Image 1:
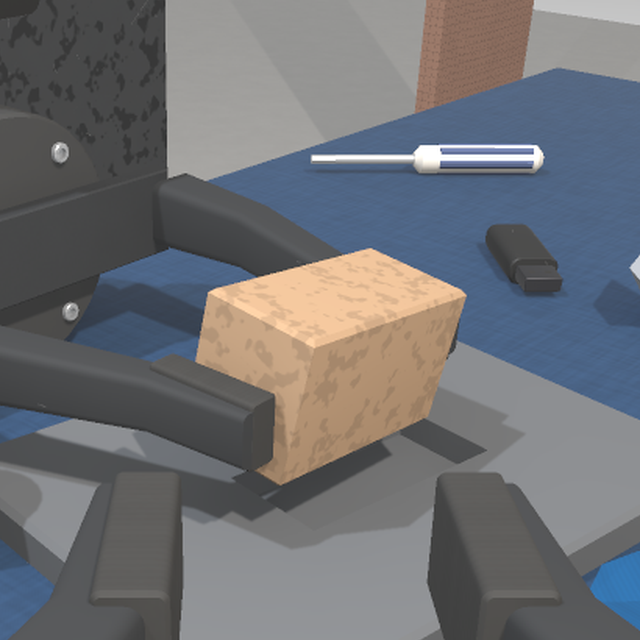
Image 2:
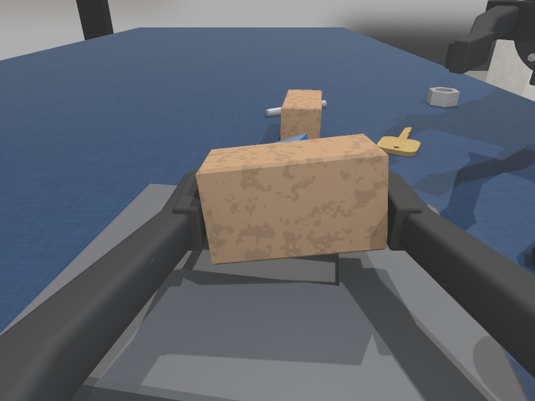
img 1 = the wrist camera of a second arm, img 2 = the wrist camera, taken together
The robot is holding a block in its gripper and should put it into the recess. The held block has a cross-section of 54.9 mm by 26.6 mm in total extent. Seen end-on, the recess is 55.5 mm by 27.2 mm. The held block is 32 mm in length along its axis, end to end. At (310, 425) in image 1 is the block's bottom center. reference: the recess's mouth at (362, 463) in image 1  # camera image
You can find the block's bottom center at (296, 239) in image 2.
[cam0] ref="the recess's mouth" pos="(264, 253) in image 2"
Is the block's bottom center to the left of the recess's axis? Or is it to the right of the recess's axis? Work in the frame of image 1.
Left
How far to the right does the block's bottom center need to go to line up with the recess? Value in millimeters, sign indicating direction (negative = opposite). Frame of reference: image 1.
+12
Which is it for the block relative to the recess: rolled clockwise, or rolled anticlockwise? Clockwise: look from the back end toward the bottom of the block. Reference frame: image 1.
Anticlockwise
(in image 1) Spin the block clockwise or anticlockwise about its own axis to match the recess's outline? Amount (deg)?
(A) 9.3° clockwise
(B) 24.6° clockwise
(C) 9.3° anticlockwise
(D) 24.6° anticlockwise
A
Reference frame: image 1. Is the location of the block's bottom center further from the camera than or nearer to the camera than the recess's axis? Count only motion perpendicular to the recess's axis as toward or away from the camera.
Nearer
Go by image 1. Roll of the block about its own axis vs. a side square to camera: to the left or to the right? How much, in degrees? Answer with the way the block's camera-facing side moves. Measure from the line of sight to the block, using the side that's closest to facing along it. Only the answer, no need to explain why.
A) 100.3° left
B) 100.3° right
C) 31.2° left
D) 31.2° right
C
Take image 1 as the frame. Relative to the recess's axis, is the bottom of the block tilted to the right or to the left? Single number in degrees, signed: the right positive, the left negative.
-9.5
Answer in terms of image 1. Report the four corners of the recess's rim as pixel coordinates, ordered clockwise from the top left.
(230, 477), (403, 407), (488, 450), (313, 530)
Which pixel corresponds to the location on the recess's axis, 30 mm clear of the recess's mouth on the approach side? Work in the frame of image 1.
(374, 341)
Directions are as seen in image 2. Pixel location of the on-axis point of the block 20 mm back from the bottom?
(291, 185)
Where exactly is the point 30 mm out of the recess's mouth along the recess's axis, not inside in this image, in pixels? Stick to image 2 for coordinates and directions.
(264, 182)
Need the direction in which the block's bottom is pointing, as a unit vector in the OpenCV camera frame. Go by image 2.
[0.11, 0.92, 0.37]
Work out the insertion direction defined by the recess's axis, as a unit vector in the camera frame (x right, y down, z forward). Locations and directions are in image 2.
[0.00, 0.88, 0.48]
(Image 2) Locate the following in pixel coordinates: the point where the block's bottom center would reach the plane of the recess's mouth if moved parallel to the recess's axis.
(295, 265)
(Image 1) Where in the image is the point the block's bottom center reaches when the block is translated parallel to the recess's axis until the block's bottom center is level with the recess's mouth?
(307, 471)
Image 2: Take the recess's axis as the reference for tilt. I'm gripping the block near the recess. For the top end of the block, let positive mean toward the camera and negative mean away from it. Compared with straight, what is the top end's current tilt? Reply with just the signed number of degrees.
-7.1
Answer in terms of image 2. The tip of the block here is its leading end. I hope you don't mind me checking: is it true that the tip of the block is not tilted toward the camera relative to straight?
No
